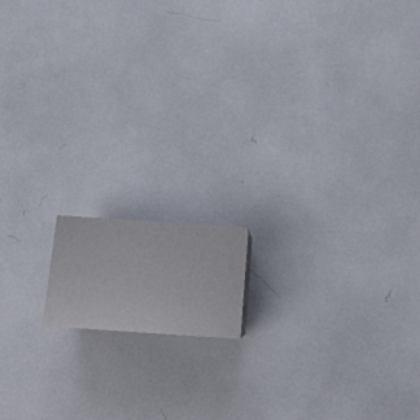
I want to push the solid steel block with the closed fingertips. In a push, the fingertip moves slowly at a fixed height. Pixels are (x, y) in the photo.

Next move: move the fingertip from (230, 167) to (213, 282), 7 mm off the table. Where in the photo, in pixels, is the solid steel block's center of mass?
(157, 278)

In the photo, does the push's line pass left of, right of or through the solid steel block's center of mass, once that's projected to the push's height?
Right of it

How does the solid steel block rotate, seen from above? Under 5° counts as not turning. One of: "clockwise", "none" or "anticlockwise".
clockwise
